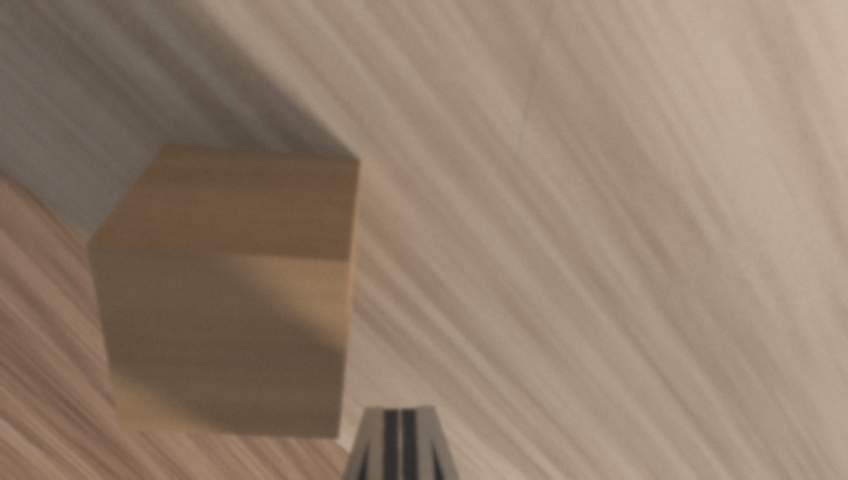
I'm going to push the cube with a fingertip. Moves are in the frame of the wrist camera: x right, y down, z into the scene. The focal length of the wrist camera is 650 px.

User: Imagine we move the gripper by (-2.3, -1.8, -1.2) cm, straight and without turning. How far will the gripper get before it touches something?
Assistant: About 0.3 cm
